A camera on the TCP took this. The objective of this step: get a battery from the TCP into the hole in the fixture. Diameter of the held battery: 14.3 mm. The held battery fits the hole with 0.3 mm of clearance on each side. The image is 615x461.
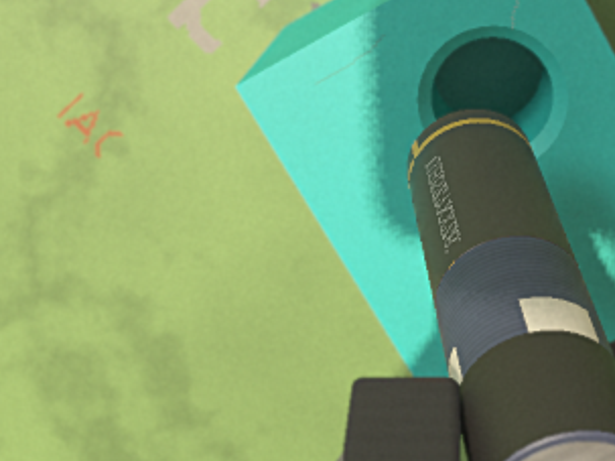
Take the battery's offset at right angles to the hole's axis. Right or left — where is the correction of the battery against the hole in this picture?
Right
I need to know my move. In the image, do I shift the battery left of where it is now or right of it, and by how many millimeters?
Right of it, 3 mm
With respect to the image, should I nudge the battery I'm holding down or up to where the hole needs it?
up
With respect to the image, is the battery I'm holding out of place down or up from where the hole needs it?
down
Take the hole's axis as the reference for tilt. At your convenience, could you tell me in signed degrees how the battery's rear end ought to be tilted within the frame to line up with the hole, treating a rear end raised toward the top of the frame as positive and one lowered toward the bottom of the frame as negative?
+15.5°
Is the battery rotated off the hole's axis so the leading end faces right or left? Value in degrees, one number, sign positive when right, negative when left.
-8.2
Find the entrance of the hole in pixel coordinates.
(492, 100)
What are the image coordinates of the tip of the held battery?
(469, 163)
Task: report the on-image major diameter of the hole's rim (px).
124
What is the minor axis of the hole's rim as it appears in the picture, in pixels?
120
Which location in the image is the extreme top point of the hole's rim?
(493, 39)
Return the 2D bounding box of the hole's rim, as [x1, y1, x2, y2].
[431, 39, 554, 159]
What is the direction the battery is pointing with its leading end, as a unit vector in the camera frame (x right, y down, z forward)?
[-0.13, -0.50, 0.85]
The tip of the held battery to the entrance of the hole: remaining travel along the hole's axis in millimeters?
Hard to tell when looking along the axis: probably 4 to 19 mm. A look from the side would settle it.
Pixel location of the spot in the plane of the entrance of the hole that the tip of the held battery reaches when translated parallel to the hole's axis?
(467, 137)
